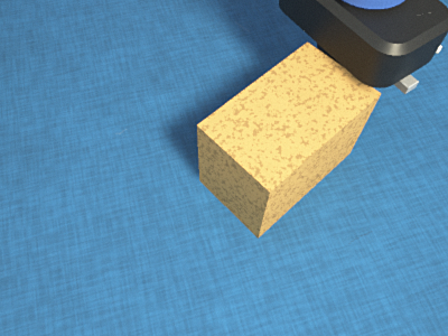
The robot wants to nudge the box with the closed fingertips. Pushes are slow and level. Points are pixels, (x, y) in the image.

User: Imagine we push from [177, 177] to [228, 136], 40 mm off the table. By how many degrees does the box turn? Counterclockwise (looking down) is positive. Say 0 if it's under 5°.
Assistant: -11
